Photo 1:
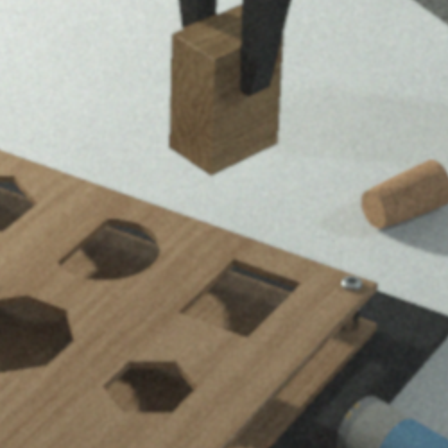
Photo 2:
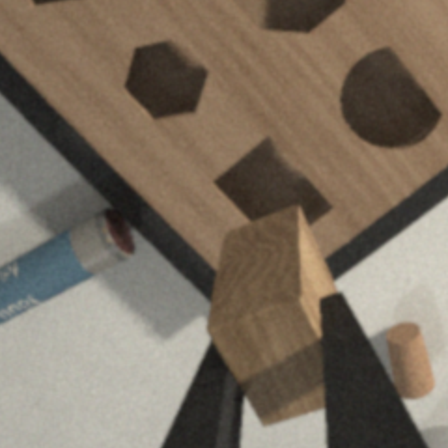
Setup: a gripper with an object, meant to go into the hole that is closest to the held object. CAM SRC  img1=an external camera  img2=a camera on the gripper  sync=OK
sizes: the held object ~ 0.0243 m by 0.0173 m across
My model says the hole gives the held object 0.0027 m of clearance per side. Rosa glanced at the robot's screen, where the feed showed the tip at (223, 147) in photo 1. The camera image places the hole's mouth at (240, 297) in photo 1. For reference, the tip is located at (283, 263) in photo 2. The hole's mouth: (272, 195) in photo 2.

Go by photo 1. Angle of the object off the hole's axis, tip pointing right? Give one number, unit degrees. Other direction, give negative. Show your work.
Tip at (223, 147)
30 mm back along its center line: (227, 54)
If it were straight, that would be at (223, 52)
The difference has a component of 3.5 px right
At about 3.79 px/mm, that's 3.5 / 3.79 = 0.9 mm
Its rear end leans asin(0.9 / 30) = 2° that way, so its tip points left
So: -2
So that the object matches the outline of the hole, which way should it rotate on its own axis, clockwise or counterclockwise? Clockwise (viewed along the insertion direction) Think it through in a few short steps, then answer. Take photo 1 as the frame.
Across its tip, its midline runs from (190, 162) to (255, 131)
Matched to the hole, that would run from (200, 167) to (246, 126)
So it's rolled about 17° clockwise
So: counterclockwise
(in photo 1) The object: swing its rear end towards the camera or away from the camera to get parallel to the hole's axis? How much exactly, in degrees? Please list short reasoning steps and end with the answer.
If it were straight, the object would be seen about 56° from end-on
It's seen about 55° from end-on
Its rear end leans 56 - 55 = 1° towards the camera, so its tip points away from the camera
So: away, 1 degree
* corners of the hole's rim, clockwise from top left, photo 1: (177, 312), (234, 258), (302, 282), (247, 338)
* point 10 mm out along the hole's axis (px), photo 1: (240, 268)
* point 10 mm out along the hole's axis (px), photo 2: (273, 209)
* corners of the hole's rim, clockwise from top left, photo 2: (210, 183), (269, 135), (333, 207), (275, 252)
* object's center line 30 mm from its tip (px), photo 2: (281, 343)
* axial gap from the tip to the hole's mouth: 50.9 mm
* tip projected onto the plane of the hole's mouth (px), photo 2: (278, 181)
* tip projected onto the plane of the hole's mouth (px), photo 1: (223, 297)
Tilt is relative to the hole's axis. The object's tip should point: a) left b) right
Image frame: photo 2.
a
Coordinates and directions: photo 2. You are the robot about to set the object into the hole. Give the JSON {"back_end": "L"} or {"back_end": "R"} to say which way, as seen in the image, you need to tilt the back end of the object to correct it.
{"back_end": "R"}
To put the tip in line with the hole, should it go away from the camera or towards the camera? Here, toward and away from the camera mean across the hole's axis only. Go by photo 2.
away
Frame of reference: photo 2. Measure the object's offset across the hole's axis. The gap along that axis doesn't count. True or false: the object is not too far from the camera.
True
